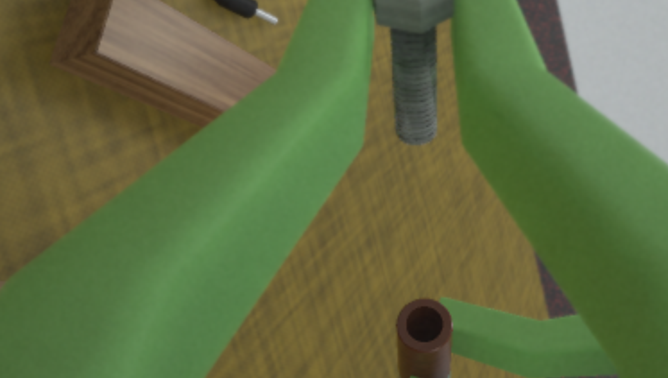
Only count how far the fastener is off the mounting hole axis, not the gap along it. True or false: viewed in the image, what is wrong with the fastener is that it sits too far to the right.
False

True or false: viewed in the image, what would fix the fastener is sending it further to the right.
True

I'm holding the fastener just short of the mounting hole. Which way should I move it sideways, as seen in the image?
Right.

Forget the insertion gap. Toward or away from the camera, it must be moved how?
Away from the camera

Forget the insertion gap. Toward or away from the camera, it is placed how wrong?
Too much toward the camera
